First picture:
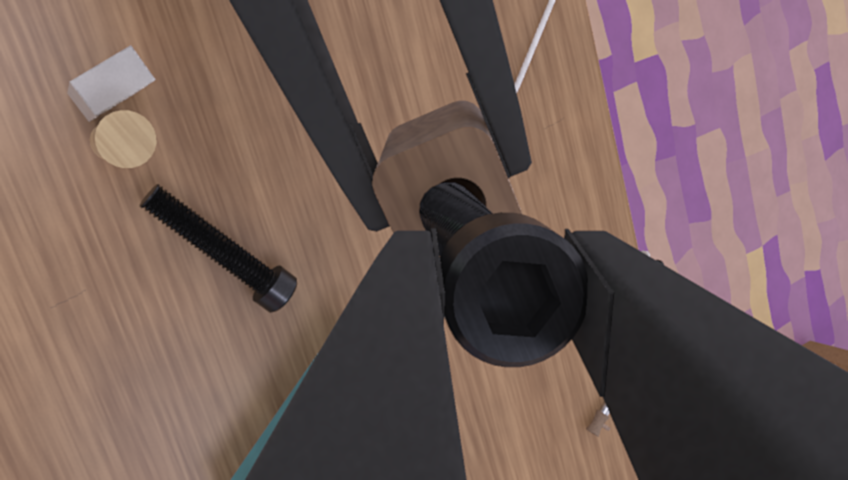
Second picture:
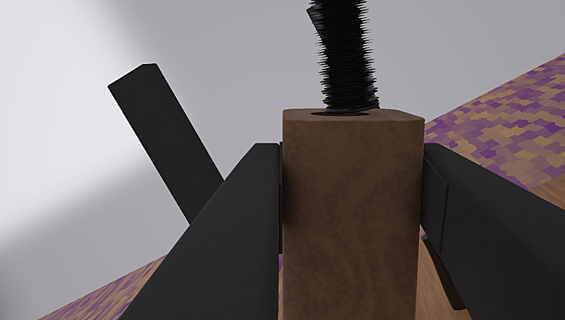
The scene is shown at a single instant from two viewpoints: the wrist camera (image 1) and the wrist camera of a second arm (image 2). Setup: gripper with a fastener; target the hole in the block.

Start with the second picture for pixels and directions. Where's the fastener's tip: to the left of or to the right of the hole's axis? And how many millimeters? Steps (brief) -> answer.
Tip at (351, 109), hole at (339, 113)
Gap along the axis ≈ 1.3 mm
Pushed straight in, it lands at (351, 113)
Its miss has a component of 11.8 px to the right
Scale that way ≈ 3.6 px/mm
Offset = 11.8 / 3.6 = 3.3 mm
So: right, 3.3 mm
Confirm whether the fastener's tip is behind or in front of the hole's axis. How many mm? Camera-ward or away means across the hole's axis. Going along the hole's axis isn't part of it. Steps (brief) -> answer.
The second picture: tip at (351, 109), hole at (339, 113)
The first picture: tip at (446, 209), hole at (457, 206)
Let g be the gap along the axis, d the offset away from the second picture's camera, and s the offset to the right in the second picture
s ≈ 3.3 mm
In the second picture it looks 1.3 mm out along the axis: 1.0 g + 0.08 d = 1.3
In the first picture it looks 0.7 mm out along the axis: 0.26 g + 0.95 d + 0.17 s = 0.7
Solving: g = 1.3 mm, d = -0.2 mm
So: in front, 0.2 mm
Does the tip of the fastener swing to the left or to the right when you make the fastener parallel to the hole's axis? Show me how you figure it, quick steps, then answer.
Tip at (351, 109)
20 mm back along its center line: (342, 36)
If it were straight, that would be at (353, 35)
The difference has a component of 10.8 px to the left
At about 3.72 px/mm, that's 10.8 / 3.72 = 2.9 mm
Its back end leans asin(2.9 / 20) = 8° that way, so its tip points to the right
So: left
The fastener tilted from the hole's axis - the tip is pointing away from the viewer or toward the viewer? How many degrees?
away, 4 degrees
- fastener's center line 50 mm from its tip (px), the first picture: (475, 246)
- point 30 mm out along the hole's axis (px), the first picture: (460, 238)
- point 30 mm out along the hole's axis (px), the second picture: (342, 2)
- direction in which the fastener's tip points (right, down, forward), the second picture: [0.15, 0.96, 0.22]
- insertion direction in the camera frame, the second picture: [0.00, 0.99, 0.17]
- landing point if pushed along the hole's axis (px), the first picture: (445, 208)
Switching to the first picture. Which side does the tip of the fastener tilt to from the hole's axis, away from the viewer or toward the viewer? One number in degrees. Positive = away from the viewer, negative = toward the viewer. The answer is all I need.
6
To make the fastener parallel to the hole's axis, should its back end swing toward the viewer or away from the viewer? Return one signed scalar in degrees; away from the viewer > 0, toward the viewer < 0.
6
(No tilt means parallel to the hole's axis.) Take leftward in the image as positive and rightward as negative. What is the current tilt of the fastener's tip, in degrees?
7°
